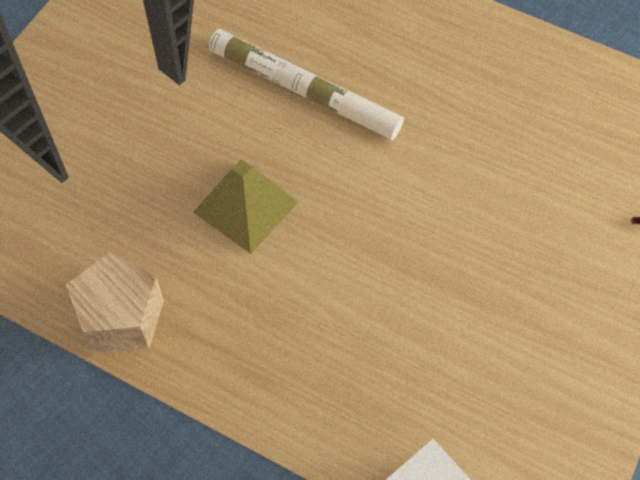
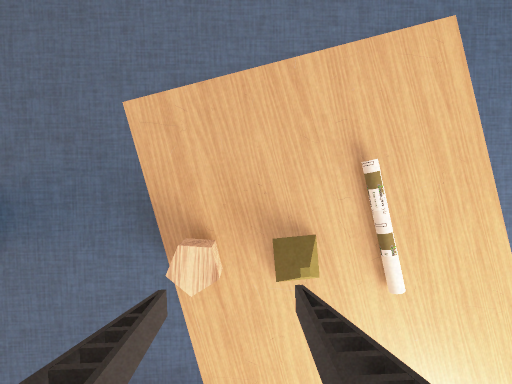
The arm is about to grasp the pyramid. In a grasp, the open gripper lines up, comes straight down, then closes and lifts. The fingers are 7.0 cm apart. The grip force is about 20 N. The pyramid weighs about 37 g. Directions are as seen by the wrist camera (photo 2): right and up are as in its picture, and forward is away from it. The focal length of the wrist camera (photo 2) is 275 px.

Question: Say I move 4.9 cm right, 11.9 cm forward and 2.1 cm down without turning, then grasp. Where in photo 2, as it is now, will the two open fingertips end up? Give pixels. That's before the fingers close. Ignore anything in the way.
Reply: [256, 275] and [327, 272]

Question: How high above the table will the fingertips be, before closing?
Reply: 2.4 cm

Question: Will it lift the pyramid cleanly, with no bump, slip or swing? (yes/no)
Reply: yes

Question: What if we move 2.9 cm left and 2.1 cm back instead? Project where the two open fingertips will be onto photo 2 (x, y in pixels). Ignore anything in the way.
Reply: [90, 321] and [240, 315]

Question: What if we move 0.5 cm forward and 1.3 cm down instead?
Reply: [169, 322] and [294, 317]

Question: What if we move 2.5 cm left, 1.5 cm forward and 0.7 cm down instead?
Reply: [133, 304] and [250, 300]

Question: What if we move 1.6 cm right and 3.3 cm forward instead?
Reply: [206, 282] and [311, 279]

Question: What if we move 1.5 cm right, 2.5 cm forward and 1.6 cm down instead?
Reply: [203, 312] and [313, 308]

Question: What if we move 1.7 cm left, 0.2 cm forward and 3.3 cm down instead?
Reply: [137, 361] and [263, 356]

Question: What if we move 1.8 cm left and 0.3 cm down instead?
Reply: [133, 308] and [261, 303]

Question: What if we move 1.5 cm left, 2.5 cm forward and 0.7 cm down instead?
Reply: [155, 297] and [266, 293]
